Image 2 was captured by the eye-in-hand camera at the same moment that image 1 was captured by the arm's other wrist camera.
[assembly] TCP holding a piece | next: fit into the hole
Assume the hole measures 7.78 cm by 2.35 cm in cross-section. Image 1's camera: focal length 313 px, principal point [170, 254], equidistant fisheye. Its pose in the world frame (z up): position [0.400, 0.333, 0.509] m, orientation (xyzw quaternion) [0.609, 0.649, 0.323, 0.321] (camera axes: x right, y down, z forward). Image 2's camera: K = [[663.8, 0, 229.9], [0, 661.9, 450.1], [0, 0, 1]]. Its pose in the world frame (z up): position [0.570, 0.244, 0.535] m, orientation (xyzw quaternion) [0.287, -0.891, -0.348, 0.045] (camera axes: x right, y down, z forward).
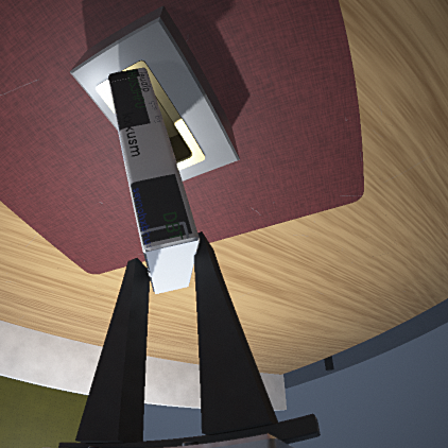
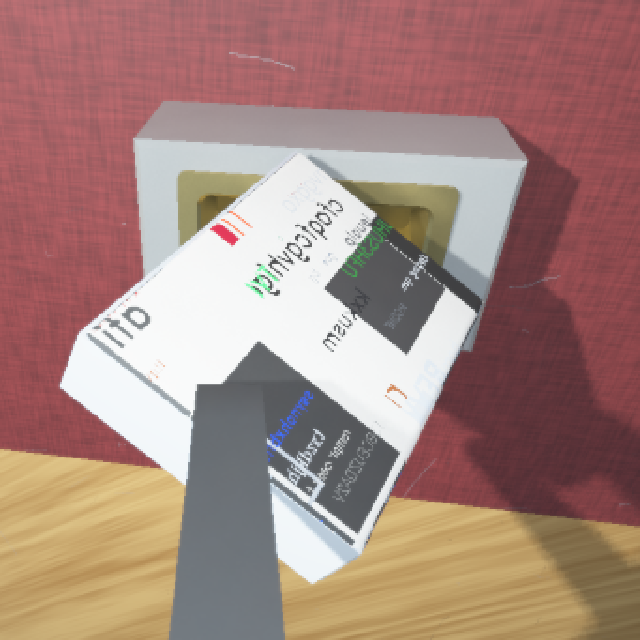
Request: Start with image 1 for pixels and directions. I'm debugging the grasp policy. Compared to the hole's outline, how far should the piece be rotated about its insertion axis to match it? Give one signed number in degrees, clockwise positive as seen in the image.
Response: -27°
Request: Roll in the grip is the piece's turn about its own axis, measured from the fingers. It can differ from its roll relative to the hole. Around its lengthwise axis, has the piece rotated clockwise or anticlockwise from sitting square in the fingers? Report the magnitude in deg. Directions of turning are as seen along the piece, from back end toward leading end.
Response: clockwise, 26°
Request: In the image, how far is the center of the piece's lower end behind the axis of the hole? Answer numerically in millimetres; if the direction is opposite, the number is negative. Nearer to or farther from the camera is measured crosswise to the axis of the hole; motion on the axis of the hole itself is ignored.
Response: -13.4
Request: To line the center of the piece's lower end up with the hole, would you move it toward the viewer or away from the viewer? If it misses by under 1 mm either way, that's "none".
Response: away
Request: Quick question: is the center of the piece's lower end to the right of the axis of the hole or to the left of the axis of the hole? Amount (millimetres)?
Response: left, 15.5 mm
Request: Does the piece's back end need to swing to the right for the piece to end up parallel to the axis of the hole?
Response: no
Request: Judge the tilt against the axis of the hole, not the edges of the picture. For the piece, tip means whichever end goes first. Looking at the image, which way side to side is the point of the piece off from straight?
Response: Left
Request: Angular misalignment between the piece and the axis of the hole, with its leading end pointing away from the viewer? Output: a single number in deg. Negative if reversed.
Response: -13
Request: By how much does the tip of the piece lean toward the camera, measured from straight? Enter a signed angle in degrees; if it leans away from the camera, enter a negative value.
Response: 13°
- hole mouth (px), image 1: [154, 124]
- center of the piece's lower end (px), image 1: [133, 114]
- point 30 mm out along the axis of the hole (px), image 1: [151, 147]
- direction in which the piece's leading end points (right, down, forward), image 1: [-0.23, -0.92, 0.32]
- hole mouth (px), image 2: [310, 237]
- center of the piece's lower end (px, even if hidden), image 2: [372, 250]
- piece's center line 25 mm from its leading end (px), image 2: [344, 287]
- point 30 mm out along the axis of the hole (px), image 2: [308, 275]
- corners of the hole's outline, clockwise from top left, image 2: [200, 196], [431, 210], [417, 276], [200, 261]
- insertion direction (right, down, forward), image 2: [0.12, -0.65, 0.75]
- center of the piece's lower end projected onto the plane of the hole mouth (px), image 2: [370, 233]
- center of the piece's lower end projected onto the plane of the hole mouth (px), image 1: [135, 104]
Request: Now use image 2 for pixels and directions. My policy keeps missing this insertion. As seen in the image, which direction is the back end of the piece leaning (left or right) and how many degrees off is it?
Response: Left, 22 degrees
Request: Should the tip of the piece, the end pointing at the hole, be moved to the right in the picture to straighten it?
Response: No
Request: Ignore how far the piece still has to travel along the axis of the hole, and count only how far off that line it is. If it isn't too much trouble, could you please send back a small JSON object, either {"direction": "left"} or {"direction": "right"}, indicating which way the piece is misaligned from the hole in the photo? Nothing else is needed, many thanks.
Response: {"direction": "right"}
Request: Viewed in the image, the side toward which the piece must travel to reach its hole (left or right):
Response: Left
